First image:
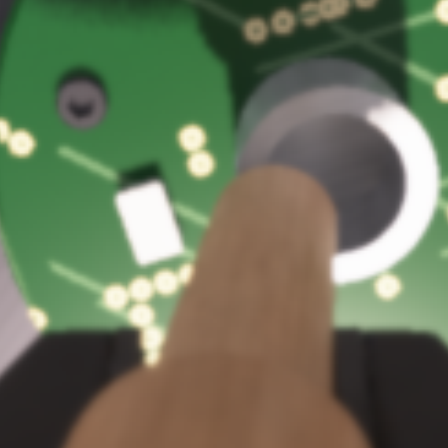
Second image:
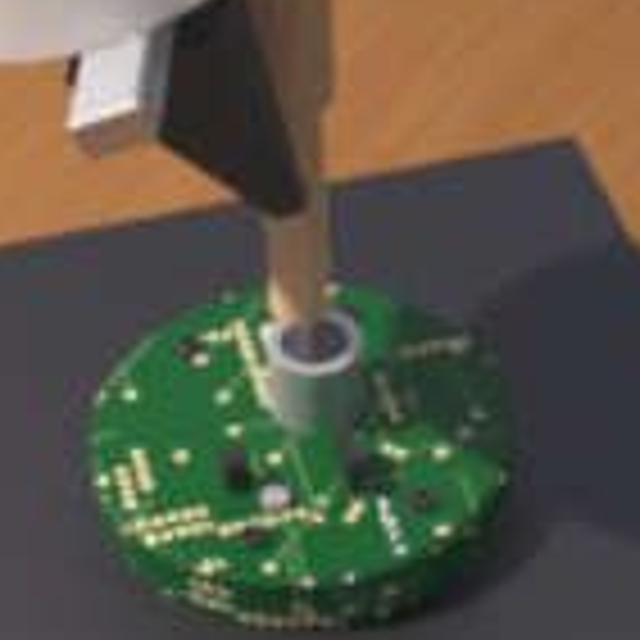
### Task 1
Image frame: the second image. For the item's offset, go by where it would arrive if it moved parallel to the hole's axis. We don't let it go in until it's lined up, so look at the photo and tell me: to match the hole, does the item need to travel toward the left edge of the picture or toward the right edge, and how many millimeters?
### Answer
Toward the right edge, 1.8 mm
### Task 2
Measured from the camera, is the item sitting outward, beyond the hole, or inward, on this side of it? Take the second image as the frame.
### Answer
Outward
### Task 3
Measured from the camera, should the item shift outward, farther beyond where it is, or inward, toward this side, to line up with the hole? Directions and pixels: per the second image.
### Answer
Inward
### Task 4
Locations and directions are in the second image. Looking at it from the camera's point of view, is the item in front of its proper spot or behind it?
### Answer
behind
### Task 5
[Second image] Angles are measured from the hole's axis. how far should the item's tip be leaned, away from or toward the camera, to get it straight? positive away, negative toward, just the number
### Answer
+5°
